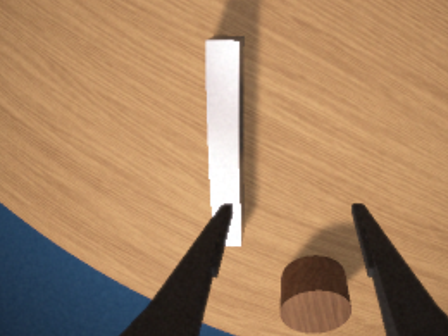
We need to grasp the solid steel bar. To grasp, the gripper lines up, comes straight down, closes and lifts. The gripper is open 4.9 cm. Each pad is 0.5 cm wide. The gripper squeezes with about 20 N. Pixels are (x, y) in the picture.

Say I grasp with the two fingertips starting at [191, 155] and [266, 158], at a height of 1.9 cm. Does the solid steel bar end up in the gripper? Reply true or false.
true
